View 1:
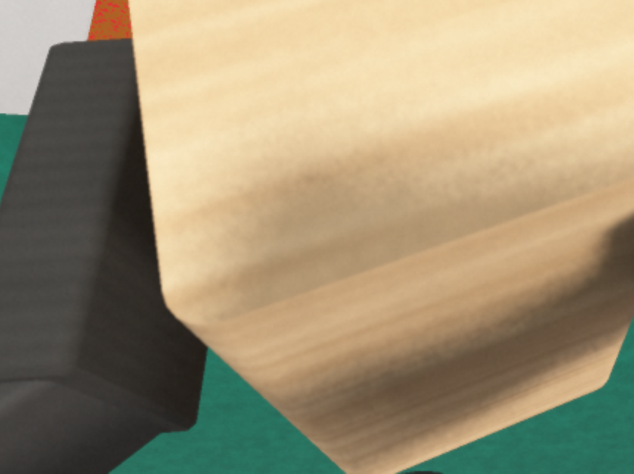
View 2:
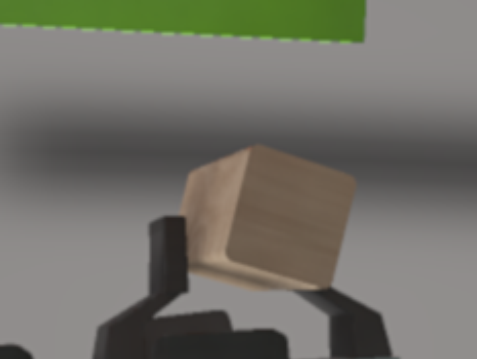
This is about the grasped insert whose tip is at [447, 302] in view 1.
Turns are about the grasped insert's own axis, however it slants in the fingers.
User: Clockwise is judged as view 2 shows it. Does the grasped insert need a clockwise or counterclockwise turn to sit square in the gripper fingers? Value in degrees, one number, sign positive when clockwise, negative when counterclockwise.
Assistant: -17

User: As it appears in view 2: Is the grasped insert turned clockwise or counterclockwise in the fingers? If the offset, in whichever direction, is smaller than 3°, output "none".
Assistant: clockwise

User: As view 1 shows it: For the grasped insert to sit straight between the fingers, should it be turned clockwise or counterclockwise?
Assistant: clockwise

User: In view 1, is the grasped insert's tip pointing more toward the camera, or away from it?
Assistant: away

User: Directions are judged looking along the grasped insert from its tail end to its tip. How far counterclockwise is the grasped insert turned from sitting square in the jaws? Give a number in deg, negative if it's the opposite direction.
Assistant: +17
